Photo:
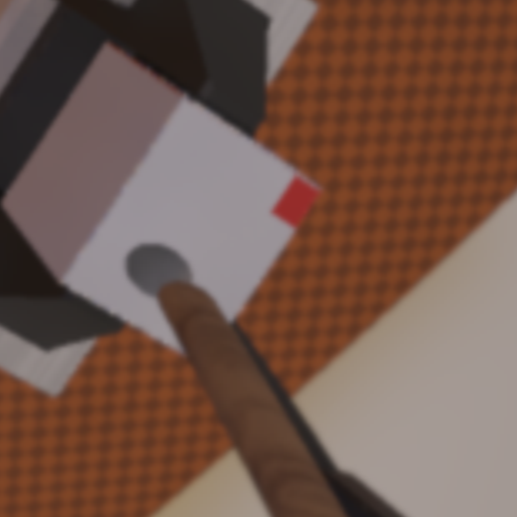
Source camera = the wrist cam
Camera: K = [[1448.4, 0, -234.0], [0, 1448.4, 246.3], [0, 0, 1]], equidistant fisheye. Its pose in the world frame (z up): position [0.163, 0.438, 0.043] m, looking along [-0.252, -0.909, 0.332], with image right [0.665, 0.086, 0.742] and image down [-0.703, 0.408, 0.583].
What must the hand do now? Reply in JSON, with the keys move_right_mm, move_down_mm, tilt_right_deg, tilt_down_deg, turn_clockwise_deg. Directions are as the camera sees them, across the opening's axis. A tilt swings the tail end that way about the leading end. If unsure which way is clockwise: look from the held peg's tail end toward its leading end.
{"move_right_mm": 0.3, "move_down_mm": 0.1, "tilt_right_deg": 5, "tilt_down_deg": -3, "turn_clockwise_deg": 0}
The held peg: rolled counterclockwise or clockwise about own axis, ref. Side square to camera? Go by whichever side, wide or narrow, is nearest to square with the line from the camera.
Counterclockwise
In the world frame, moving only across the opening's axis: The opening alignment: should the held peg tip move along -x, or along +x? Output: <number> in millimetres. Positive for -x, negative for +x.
-0.1
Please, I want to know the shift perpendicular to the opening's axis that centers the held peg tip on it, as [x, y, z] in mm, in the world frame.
[0.1, 0.0, 0.2]
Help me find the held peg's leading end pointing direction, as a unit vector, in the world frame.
[0.05, -1.00, 0.07]
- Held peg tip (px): [189, 306]
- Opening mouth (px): [159, 271]
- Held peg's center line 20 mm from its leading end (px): [235, 387]
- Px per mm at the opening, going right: 7.3
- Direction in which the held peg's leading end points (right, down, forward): [0.00, -0.40, 0.92]
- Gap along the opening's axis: 11.6 mm
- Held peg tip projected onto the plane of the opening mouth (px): [157, 271]
